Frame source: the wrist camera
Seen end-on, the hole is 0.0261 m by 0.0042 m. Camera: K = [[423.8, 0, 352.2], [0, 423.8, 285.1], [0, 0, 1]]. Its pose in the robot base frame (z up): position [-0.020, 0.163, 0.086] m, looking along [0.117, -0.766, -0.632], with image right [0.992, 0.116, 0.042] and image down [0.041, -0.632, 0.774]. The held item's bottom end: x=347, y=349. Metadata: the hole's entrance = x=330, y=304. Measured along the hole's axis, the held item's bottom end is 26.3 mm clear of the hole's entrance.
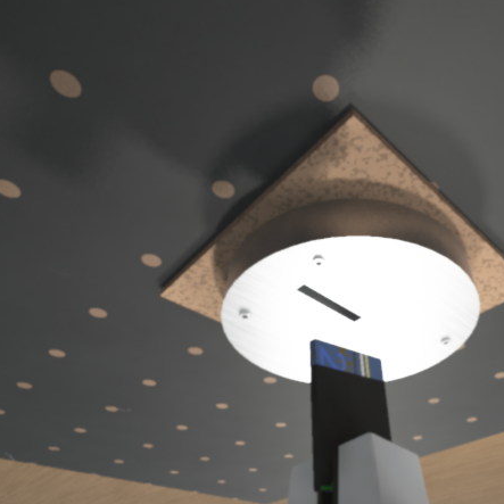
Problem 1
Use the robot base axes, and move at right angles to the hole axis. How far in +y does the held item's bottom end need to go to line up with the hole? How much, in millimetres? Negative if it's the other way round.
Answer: -16.3

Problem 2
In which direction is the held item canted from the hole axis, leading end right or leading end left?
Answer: left

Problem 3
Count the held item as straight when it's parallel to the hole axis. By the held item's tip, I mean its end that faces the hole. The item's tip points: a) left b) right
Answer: a

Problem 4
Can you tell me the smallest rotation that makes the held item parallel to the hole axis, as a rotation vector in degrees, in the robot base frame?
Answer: [-9, -3, 0]

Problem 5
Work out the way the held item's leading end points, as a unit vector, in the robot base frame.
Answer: [-0.06, 0.16, -0.99]

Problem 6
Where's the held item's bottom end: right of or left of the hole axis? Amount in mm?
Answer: 4.4 mm right

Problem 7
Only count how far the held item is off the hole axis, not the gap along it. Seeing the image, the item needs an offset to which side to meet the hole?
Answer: The left

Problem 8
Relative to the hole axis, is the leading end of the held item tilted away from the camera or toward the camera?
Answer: toward

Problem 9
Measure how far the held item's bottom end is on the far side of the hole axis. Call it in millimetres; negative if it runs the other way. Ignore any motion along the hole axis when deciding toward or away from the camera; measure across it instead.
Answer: -16.0

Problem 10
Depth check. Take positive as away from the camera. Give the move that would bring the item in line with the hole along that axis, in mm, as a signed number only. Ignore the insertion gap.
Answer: +16.0

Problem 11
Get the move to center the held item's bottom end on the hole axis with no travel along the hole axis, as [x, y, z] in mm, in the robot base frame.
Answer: [-2.8, -16.3, 0.0]
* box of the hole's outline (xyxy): [294, 283, 363, 322]
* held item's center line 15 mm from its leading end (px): x=352, y=410
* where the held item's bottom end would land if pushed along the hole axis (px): x=344, y=270
